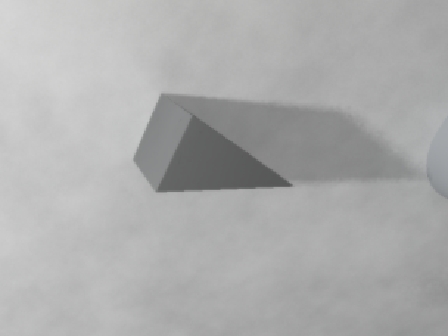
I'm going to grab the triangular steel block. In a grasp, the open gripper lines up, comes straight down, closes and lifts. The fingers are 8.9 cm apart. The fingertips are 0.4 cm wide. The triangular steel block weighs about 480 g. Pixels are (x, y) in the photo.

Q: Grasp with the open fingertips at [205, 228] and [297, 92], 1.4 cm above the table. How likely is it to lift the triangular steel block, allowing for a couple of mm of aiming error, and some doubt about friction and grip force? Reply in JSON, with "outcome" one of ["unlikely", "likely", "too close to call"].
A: {"outcome": "too close to call"}
